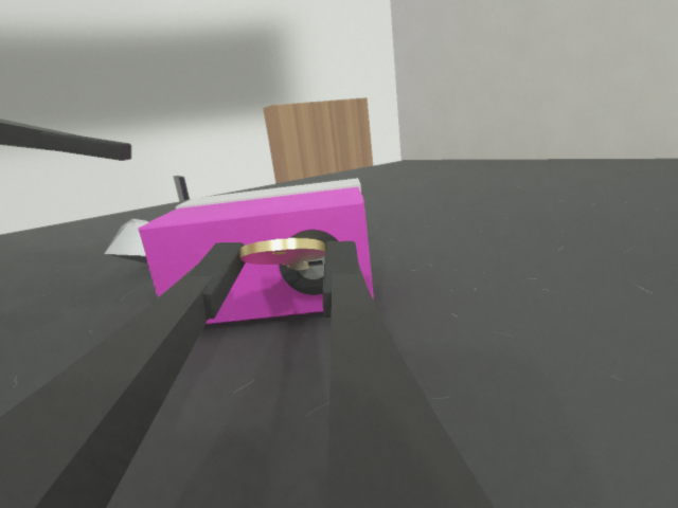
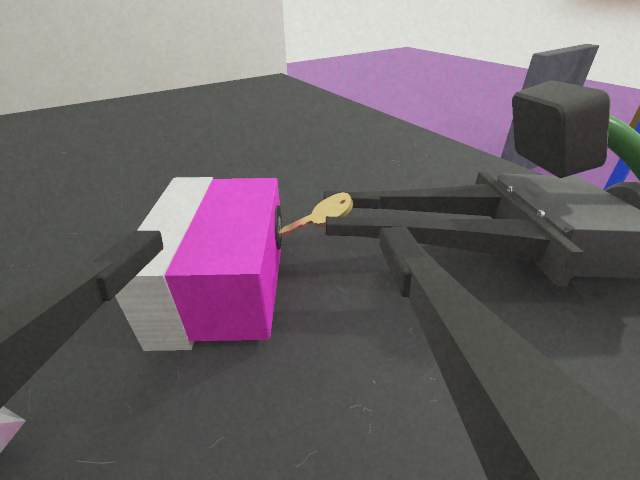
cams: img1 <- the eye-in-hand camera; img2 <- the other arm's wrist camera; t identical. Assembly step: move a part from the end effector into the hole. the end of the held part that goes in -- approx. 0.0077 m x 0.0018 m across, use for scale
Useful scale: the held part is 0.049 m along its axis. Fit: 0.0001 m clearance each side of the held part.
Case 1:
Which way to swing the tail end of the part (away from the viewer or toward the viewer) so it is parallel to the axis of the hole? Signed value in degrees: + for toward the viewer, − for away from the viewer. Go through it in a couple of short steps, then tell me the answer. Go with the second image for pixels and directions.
If it were straight, the part would be seen about 84° from end-on
It's seen about 69° from end-on
Its tail end leans 84 - 69 = 15° toward the viewer, so its tip points away from the viewer
Final answer: -15
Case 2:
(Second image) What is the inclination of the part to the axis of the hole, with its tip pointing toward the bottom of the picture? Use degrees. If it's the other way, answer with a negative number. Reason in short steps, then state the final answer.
Tip at [279, 233]
30 mm back along its center line: [322, 213]
If it were straight, that would be at [328, 232]
The difference has a component of 19.1 px toward the top of the picture
At about 1.66 px/mm, that's 19.1 / 1.66 = 11.5 mm
Its tail end leans asin(11.5 / 30) = 23° that way, so its tip points toward the bottom of the picture
Final answer: +23
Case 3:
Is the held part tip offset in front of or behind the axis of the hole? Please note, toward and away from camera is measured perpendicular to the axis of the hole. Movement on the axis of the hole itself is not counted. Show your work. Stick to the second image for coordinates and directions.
The second image: tip at [279, 233], hole at [279, 227]
The first image: tip at [299, 267], hole at [313, 263]
Let g be the gap along the axis, d the offset away from the second image's camera, and s the offset downward in the second image
s ≈ 4.0 mm
In the second image it looks 0.1 mm out along the axis: 0.99 g + 0.11 d = 0.1
In the first image it looks -4.9 mm across the axis (right is positive): 0.96 d - 0.29 s = -4.9
Solving: g = 0.5 mm, d = -3.9 mm
Final answer: in front
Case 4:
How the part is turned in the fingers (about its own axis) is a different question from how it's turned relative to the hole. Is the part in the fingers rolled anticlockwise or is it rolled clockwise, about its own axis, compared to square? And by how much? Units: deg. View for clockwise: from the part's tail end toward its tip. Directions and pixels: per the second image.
5° anticlockwise
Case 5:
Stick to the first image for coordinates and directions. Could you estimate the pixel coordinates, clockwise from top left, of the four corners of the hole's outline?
[302, 262], [322, 260], [323, 264], [303, 267]
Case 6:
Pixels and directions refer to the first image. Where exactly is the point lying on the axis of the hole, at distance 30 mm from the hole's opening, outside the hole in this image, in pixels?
[307, 293]
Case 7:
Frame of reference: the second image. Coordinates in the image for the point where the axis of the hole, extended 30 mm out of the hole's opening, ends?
[327, 226]
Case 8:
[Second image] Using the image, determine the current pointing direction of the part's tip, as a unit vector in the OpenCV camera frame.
[-0.88, 0.40, 0.27]
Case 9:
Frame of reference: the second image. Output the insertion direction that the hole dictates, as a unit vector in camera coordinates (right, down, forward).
[-1.00, 0.02, 0.00]
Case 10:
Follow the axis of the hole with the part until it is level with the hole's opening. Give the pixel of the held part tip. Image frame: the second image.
[279, 233]
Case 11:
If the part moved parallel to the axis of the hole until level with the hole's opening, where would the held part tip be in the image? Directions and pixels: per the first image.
[300, 267]
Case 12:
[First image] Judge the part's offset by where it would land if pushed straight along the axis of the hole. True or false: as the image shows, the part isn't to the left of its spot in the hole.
False
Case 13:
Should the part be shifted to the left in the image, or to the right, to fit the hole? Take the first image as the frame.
It should be shifted to the right.
